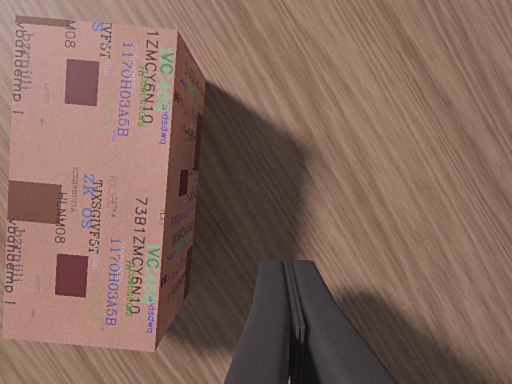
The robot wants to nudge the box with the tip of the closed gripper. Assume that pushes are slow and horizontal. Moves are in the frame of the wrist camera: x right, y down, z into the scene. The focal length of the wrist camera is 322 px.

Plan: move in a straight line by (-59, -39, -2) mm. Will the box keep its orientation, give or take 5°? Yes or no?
Yes

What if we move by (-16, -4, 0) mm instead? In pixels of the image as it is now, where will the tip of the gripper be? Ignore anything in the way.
(240, 281)

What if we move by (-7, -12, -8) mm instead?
(268, 261)
